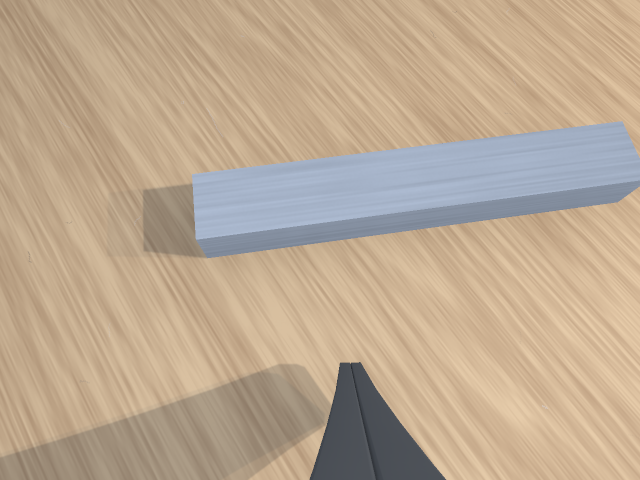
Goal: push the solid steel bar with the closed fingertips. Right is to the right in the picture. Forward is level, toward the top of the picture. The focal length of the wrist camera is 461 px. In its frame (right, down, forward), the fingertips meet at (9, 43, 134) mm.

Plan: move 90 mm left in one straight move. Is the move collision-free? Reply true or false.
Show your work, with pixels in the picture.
Path of the gripper's tip: (349, 388) to (34, 388)
Height above the table: 9 mm to 9 mm
Nothing is in the way.
Answer: true
